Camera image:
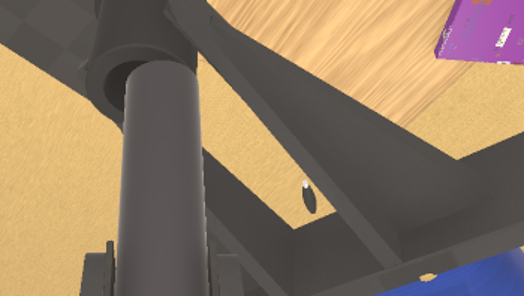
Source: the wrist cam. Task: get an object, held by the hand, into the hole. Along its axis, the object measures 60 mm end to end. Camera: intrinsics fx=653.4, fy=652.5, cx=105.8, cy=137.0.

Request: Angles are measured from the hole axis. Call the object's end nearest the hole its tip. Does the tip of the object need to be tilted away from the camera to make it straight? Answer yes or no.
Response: yes
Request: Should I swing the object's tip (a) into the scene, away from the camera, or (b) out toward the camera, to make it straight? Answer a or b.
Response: a
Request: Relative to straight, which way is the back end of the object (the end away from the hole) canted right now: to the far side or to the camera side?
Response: Far side
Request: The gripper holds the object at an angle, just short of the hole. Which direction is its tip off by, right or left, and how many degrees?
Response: Left, 3 degrees
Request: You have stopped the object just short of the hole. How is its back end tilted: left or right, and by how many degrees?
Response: Right, 3°
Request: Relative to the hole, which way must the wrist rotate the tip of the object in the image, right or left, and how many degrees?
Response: Right, 3 degrees
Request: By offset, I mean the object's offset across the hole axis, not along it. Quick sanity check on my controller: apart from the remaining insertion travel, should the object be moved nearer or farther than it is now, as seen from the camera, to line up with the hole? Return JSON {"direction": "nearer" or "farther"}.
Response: {"direction": "farther"}
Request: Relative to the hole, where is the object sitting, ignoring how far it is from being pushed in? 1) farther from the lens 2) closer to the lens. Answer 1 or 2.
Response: 2
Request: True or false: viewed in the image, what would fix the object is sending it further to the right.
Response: False
